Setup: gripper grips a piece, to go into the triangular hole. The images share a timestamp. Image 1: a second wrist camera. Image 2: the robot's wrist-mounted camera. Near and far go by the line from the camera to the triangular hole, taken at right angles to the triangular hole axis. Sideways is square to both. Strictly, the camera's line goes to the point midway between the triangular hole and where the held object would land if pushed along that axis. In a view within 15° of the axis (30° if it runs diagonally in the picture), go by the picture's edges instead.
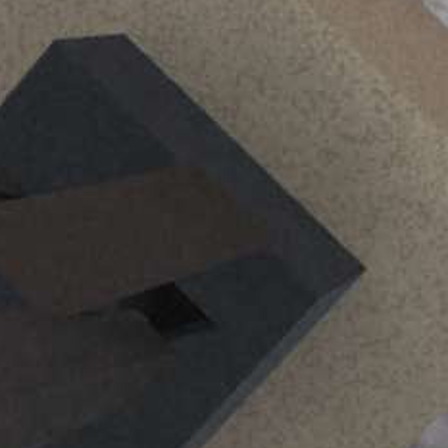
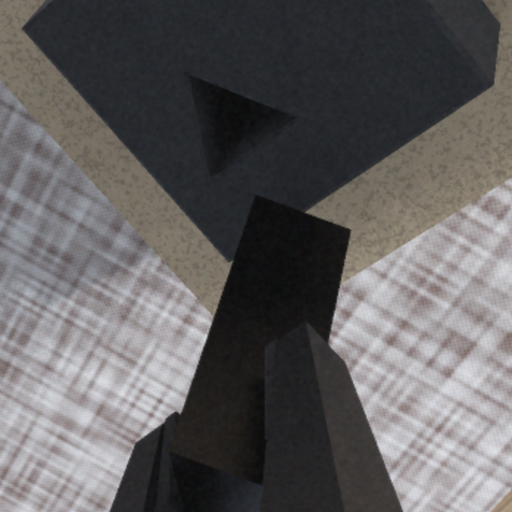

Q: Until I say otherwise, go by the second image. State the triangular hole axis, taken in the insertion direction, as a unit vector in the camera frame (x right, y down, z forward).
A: [0.25, -0.56, 0.79]
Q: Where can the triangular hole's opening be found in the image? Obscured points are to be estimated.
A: (230,125)
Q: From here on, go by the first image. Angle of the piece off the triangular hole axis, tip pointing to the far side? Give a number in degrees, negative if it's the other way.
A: -1
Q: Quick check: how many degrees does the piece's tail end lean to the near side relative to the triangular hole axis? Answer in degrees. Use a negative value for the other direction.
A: -1
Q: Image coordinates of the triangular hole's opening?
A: (149,309)
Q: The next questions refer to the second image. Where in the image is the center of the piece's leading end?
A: (293,236)
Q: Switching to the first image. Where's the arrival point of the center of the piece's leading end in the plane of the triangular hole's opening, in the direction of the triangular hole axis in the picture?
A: (236,220)
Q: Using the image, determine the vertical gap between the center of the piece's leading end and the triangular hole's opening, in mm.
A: 7 mm
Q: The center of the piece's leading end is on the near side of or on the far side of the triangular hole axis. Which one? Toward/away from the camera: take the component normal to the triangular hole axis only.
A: near side
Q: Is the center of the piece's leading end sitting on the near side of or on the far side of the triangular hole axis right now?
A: near side
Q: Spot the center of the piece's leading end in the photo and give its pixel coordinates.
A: (218,227)
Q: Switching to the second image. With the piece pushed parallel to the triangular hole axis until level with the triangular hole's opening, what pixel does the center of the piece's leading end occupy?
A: (300,214)
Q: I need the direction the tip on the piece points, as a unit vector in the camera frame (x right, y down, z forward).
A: [0.22, -0.54, 0.81]
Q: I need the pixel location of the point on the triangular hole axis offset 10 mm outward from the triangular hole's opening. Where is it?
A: (216,156)
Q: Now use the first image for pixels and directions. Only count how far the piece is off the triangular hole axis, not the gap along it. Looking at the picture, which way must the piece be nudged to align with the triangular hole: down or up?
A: Down
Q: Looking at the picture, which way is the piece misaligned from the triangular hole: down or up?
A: Up
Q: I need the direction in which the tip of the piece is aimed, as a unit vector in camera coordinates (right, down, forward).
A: [0.22, -0.14, 0.97]
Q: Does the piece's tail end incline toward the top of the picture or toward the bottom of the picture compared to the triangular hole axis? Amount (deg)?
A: up, 2 deg
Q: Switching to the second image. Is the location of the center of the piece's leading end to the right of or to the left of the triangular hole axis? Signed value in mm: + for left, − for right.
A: -14
